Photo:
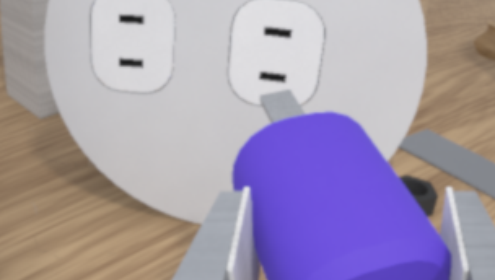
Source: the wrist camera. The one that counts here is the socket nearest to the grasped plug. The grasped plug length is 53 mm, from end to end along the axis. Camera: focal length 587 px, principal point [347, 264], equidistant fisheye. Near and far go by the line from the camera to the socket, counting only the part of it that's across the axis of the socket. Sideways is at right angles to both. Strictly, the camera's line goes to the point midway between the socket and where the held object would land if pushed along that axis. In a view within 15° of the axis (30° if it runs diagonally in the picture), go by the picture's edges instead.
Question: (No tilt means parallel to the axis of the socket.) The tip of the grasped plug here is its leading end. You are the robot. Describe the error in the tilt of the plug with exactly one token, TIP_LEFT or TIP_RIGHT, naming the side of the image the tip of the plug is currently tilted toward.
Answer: TIP_LEFT
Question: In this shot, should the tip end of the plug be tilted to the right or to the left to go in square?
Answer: It should be tilted to the right.
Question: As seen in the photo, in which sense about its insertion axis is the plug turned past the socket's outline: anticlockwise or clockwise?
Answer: anticlockwise
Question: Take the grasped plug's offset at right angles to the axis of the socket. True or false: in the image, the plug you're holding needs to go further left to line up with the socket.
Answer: True
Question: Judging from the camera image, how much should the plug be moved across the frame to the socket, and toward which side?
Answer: 5.4 mm toward the left
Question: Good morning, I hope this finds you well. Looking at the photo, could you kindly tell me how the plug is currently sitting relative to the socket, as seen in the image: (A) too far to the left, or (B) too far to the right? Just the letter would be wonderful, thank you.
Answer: B
